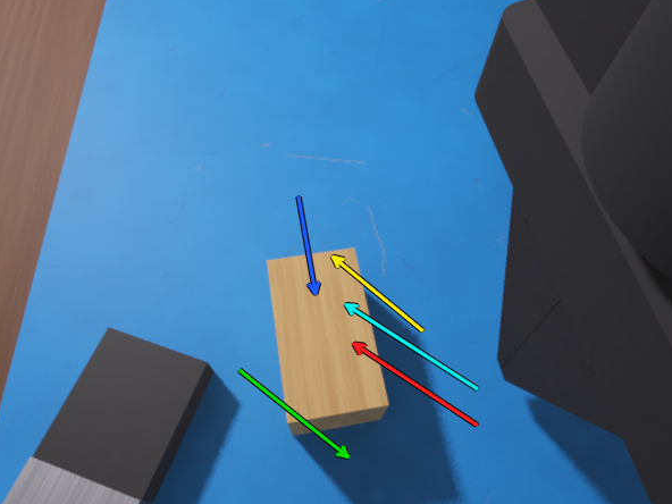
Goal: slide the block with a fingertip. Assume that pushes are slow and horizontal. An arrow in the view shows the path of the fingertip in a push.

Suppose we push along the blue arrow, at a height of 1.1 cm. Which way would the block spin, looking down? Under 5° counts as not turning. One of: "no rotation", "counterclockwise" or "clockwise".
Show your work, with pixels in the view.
The push goes from (298, 197) to (315, 293).
In the view, it goes mostly down.
The center of mass is at (323, 340).
The push's line passes through the center of mass.
Pushing down, through the center of mass, slides it with almost no turn.
Answer: no rotation
